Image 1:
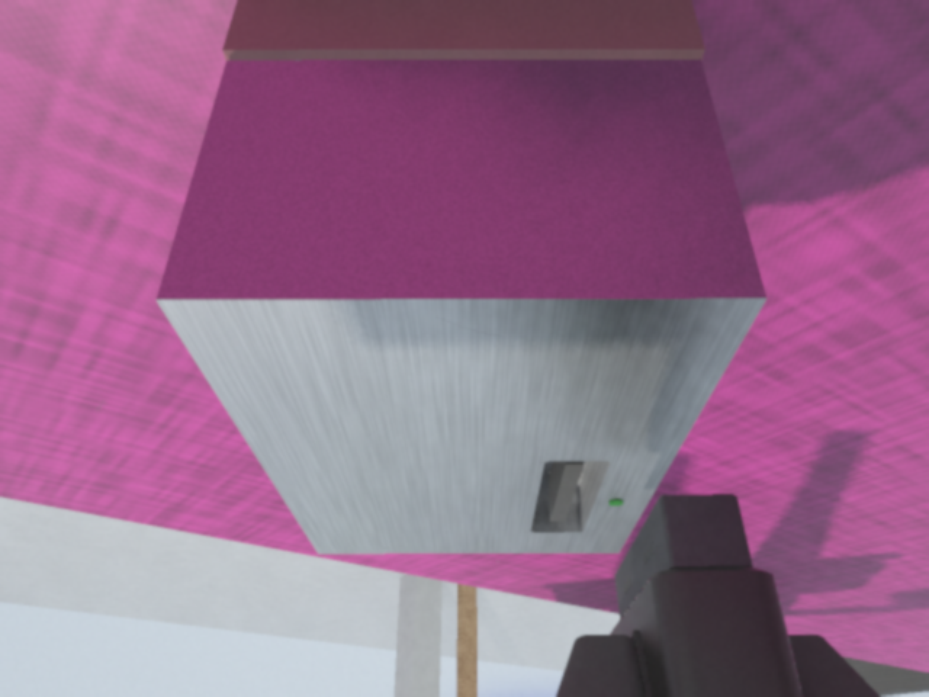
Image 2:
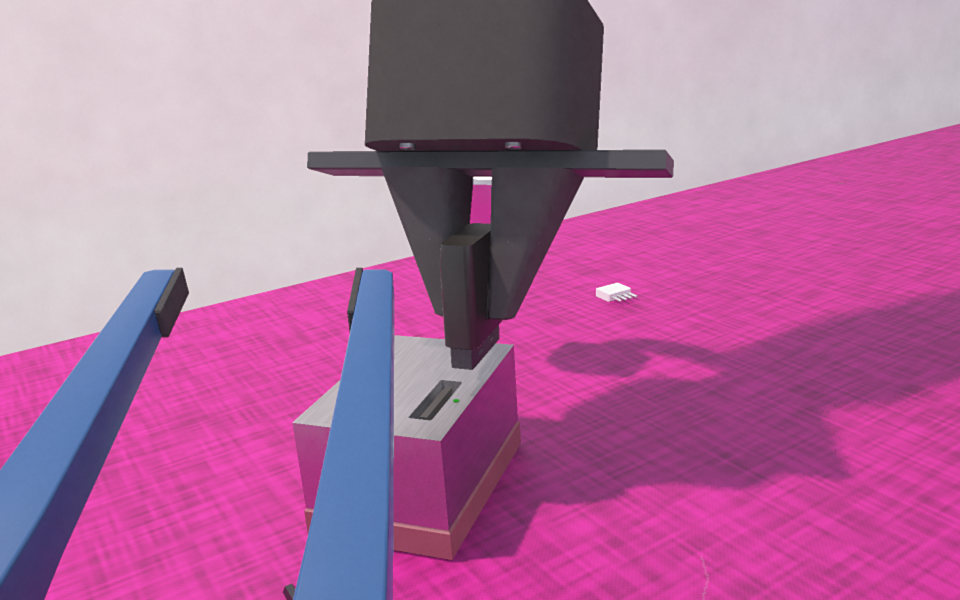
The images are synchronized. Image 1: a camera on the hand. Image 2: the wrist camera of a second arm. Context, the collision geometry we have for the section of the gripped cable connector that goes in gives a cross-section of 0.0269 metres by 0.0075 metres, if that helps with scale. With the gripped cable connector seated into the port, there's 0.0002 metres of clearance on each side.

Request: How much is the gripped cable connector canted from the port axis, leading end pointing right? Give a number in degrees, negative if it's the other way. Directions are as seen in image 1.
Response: -0.7

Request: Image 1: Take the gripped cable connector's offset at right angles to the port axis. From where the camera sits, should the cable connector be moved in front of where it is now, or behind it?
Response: behind

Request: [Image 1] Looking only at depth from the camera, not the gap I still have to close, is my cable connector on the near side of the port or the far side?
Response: It's on the near side.

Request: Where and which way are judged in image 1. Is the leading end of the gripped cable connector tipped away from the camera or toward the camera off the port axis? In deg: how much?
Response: 1.0° away

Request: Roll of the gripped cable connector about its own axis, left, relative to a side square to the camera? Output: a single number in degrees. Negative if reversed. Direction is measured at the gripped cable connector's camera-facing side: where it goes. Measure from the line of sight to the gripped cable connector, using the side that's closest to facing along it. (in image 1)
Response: -15.4

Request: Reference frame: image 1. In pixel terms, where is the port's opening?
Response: (565, 501)

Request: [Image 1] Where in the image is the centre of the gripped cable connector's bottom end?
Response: (667, 539)

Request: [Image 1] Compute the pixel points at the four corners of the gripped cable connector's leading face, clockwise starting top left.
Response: (659, 493), (738, 492), (673, 573), (613, 574)

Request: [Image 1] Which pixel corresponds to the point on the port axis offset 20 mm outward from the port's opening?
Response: (577, 660)

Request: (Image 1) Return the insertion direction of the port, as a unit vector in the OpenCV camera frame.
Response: [0.00, -0.84, 0.54]

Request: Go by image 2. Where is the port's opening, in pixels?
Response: (436, 399)

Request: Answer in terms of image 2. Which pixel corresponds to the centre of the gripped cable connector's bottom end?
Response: (476, 353)

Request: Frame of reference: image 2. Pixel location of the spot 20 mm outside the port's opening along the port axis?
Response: (431, 341)

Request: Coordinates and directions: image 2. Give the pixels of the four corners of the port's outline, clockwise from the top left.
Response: (440, 379), (463, 381), (431, 420), (407, 417)

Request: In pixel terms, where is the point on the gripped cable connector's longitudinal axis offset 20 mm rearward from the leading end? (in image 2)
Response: (473, 295)

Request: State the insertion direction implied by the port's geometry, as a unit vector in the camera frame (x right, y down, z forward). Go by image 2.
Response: [0.06, 0.94, 0.34]

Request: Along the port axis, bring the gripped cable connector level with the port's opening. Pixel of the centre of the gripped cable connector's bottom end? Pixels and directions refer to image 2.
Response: (478, 380)

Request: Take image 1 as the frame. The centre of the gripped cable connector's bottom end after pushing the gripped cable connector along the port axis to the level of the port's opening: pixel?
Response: (654, 454)

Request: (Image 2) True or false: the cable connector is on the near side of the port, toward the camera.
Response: False

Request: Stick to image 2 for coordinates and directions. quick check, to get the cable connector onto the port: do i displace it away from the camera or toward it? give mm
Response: toward the camera, 10.9 mm

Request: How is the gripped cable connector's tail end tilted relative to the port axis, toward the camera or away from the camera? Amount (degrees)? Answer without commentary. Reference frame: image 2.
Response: 0.8° away
